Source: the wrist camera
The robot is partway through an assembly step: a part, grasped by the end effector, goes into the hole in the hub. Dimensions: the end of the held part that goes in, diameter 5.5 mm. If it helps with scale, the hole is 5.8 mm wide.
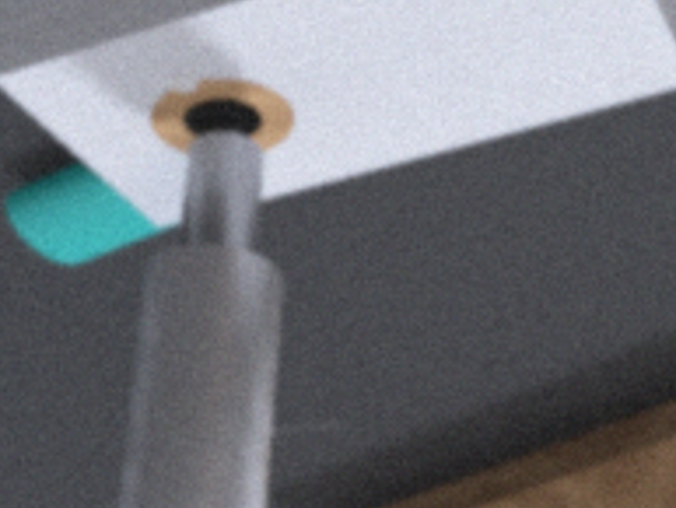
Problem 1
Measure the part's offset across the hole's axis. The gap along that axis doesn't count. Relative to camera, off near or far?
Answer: Far
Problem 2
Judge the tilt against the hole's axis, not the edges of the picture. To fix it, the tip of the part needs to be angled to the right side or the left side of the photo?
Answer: It needs to be angled to the left side.
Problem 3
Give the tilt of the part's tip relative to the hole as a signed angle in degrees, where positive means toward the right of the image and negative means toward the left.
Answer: +5°
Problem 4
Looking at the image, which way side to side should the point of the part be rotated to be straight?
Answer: Left
